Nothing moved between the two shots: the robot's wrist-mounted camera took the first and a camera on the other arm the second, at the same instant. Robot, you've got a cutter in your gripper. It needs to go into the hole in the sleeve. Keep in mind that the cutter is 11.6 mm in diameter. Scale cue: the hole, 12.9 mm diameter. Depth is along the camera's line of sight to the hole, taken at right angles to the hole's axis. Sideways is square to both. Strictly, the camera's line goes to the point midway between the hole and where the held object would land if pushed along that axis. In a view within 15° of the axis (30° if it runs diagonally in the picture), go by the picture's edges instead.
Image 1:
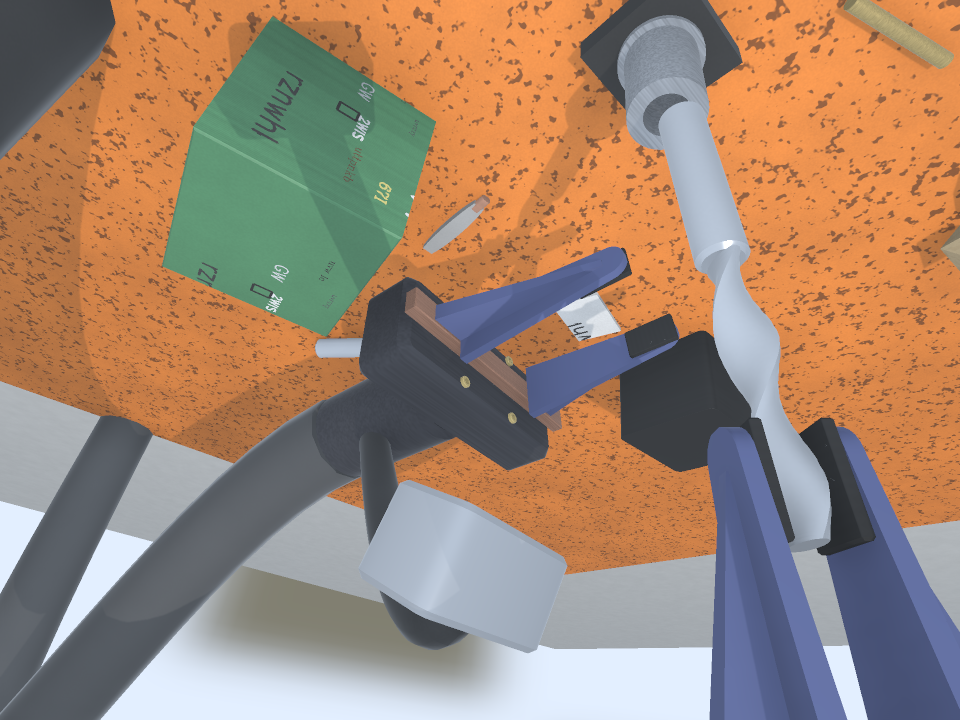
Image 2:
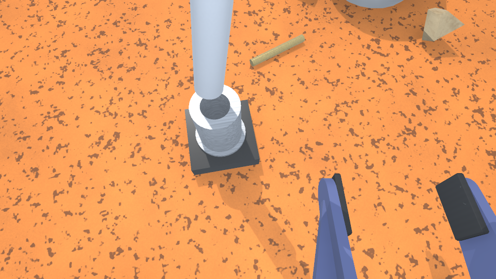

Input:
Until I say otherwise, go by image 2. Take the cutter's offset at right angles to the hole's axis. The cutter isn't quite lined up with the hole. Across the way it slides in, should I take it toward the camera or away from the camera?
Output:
toward
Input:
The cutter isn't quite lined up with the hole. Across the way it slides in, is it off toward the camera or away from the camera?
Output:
away
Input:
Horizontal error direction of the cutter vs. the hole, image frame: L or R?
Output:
L
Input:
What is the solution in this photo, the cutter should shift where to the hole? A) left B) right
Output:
B
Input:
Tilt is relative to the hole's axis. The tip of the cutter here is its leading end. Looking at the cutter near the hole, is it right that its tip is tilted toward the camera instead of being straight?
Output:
Yes
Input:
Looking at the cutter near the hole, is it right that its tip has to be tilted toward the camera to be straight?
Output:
No
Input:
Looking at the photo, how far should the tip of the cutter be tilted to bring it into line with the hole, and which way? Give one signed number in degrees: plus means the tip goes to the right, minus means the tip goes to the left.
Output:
9°
